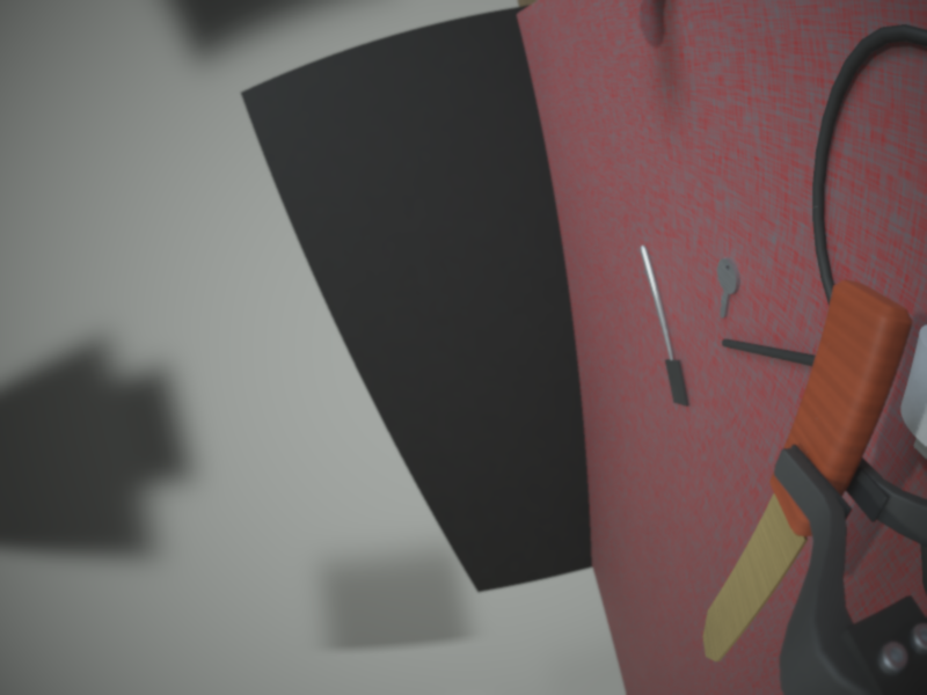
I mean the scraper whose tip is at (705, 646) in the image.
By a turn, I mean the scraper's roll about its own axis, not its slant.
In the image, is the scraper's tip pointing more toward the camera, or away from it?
Away
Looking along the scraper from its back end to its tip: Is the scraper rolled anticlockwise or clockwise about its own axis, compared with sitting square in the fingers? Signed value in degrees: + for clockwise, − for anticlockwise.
+12
